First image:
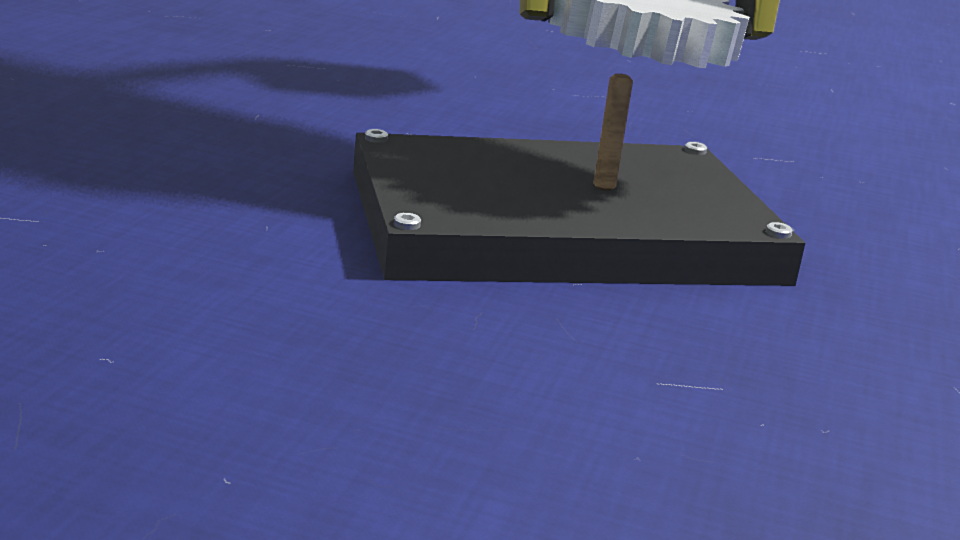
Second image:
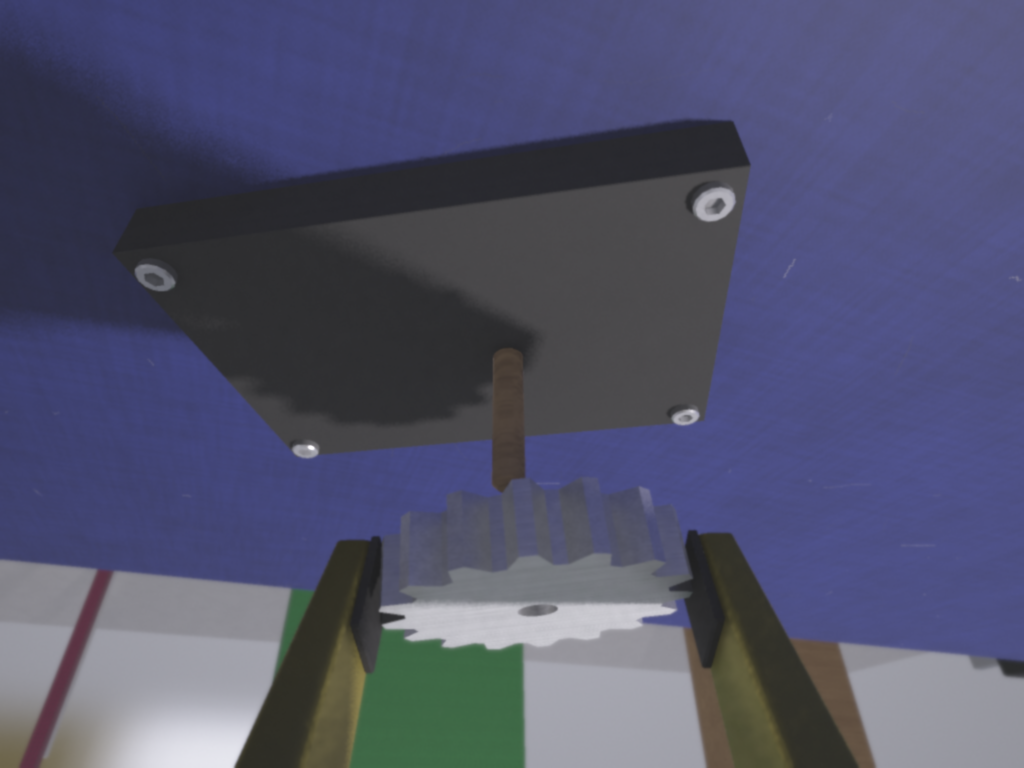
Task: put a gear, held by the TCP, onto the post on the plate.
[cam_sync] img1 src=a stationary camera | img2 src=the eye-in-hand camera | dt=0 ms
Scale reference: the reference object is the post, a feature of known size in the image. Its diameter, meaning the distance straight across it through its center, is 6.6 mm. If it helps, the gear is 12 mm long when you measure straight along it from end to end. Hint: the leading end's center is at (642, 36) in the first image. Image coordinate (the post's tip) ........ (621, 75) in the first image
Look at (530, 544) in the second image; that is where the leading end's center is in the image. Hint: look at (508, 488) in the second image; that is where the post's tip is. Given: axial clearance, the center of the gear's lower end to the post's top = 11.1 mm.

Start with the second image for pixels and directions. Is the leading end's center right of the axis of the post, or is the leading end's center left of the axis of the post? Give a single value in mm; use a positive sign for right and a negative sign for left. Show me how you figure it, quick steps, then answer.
Leading end at (530, 544), post at (508, 488)
Gap along the axis ≈ 11.1 mm
Pushed straight on, it lands at (529, 488)
Its miss has a component of 20.7 px right
Scale that way ≈ 5.26 px/mm
Offset = 20.7 / 5.26 = 3.9 mm
Answer: 3.9
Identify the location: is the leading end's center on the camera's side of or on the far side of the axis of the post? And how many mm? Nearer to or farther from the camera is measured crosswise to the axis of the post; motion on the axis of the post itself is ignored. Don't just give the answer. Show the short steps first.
The second image: leading end at (530, 544), post at (508, 488)
The first image: leading end at (642, 36), post at (621, 75)
Let g be the gap along the axis, d the offset away from the second image's camera, and s the offset to the right in the second image
s ≈ 3.9 mm
In the second image it looks 9.9 mm out along the axis: 0.9 g + 0.44 d - 0.01 s = 9.9
In the first image it looks 11.0 mm out along the axis: 0.97 g - 0.25 d + 0.05 s = 11.0
Solving: g = 11.1 mm, d = -0.1 mm
Answer: 0.1 mm to the camera's side
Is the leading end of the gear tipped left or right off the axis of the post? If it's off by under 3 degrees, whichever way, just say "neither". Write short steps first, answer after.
Leading end at (530, 544)
10 mm back along its center line: (536, 601)
If it were straight, that would be at (532, 601)
The difference has a component of 4.3 px right
At about 5.9 px/mm, that's 4.3 / 5.9 = 0.7 mm
Its rear end leans asin(0.7 / 10) = 4° that way, so its leading end points left
Answer: Left
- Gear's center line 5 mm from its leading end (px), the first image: (646, 18)
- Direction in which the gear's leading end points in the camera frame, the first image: [-0.18, 0.90, 0.41]
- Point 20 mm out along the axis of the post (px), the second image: (509, 595)
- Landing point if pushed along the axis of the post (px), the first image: (635, 76)
